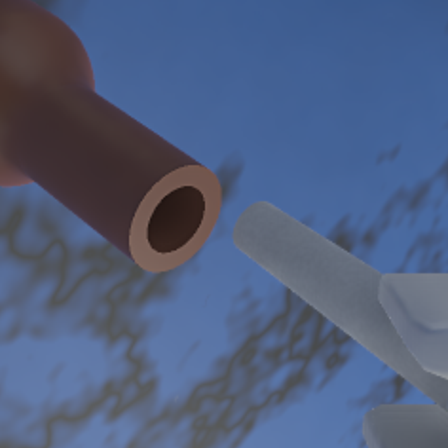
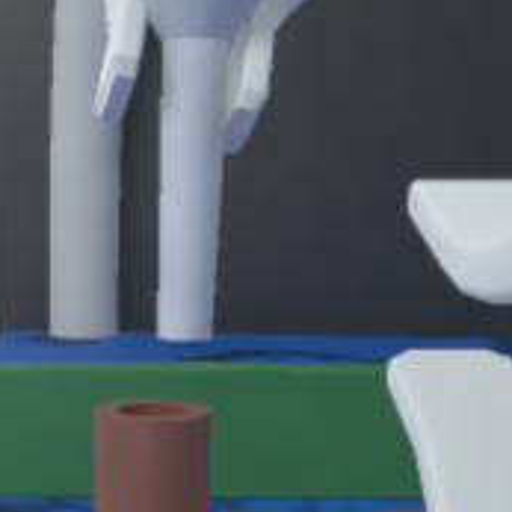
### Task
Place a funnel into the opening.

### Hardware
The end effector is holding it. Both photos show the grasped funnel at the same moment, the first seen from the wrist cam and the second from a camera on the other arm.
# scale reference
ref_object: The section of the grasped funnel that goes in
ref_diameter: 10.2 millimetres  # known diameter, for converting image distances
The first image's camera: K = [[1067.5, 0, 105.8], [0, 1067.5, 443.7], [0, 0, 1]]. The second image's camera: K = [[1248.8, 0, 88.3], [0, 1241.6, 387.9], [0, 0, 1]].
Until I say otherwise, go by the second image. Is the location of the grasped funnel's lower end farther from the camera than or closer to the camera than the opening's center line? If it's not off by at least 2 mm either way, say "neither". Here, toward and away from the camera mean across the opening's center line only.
closer

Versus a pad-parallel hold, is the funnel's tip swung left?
no

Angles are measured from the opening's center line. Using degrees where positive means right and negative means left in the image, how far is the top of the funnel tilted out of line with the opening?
2°

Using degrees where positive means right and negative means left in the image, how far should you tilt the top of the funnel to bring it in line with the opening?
-2°

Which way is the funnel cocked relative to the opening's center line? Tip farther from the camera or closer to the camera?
closer

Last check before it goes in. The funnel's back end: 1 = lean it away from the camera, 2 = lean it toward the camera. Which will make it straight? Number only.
2

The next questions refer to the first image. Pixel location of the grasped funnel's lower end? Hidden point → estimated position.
[254, 226]

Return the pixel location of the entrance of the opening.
[176, 220]

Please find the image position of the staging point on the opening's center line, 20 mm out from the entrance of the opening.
[259, 281]

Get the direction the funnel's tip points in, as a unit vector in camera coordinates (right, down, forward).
[-0.53, -0.56, 0.63]

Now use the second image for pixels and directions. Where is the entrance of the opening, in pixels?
[152, 410]

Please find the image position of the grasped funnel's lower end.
[184, 338]

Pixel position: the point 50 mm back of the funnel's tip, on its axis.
[197, 10]

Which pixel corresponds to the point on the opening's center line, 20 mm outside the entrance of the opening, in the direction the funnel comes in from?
[153, 286]

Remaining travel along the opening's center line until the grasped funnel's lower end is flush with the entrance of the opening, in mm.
12.2 mm

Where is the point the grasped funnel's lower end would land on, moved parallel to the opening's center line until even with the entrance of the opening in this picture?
[183, 415]

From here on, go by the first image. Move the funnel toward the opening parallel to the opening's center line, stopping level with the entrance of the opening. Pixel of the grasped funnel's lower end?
[203, 190]

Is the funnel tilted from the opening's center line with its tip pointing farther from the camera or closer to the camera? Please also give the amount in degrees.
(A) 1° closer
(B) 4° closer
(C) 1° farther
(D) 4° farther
D
